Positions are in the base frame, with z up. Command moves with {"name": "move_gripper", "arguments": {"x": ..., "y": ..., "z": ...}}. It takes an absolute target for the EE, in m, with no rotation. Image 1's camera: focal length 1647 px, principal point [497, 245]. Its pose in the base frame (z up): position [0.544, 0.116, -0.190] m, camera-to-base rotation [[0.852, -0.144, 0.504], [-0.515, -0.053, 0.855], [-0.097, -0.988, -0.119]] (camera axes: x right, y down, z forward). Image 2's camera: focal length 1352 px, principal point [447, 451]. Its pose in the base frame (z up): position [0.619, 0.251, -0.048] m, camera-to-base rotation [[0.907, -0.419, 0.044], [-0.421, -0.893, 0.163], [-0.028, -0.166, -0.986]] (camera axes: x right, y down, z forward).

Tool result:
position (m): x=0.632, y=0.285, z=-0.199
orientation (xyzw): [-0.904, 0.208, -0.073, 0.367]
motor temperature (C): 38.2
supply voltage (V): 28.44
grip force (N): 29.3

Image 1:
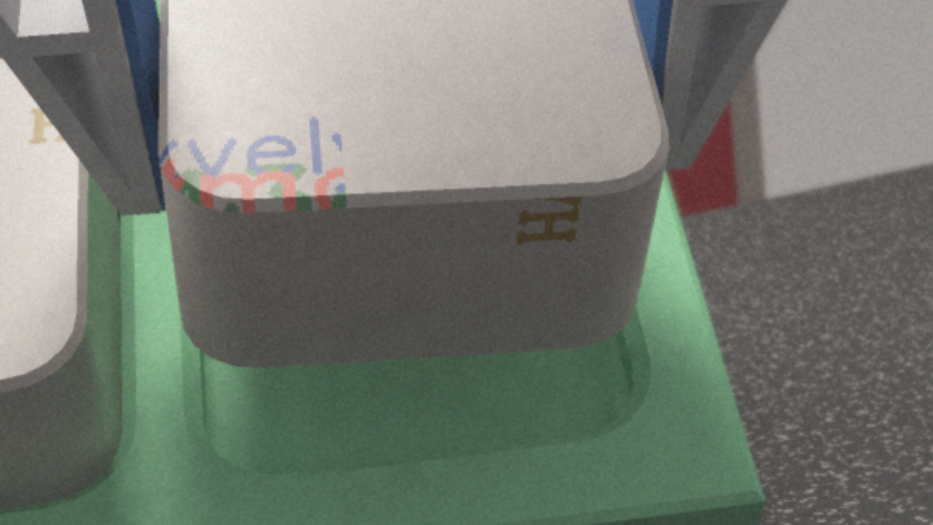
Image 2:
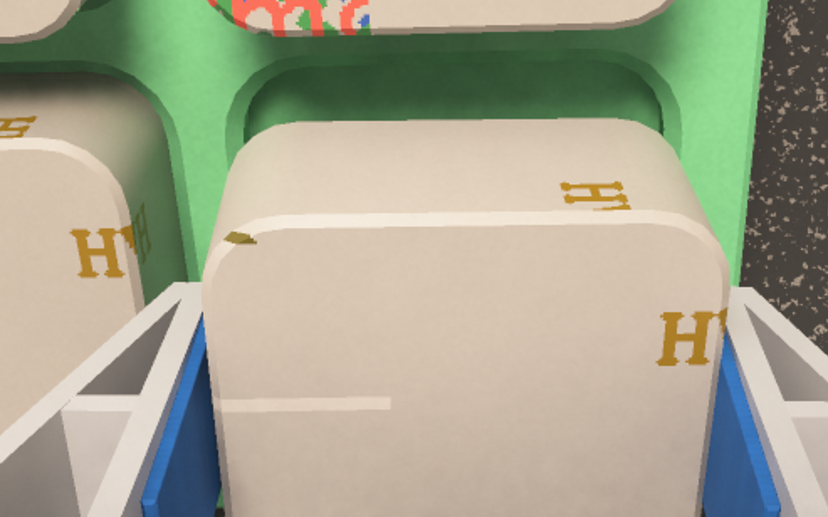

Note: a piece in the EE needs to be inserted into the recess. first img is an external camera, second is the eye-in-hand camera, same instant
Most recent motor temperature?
38.2 C
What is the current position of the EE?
x=0.632, y=0.285, z=-0.199
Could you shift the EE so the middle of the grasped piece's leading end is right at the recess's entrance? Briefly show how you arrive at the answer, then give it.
Now at x=0.632, y=0.285, z=-0.199
Move by x=0.004, y=0.010, z=-0.011
x: 0.632 + 0.004 = 0.636
y: 0.285 + 0.010 = 0.295
z: -0.199 - 0.011 = -0.210
Final answer: {"name": "move_gripper", "arguments": {"x": 0.636, "y": 0.295, "z": -0.210}}
